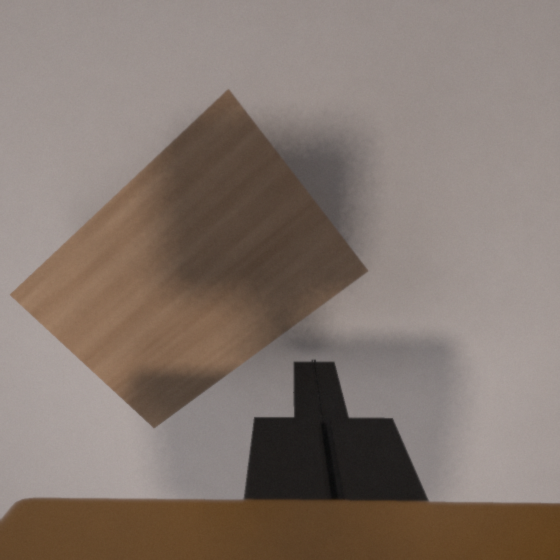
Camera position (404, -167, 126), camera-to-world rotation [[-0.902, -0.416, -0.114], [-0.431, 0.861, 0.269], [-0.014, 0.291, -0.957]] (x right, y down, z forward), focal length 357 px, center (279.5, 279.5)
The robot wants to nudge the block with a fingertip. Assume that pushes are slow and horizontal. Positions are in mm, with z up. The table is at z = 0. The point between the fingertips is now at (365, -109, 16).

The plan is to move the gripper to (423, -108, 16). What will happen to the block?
It slides, and turns clockwise by about 40° (seen from above).

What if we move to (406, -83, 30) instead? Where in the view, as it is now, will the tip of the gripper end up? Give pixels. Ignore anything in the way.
(165, 413)
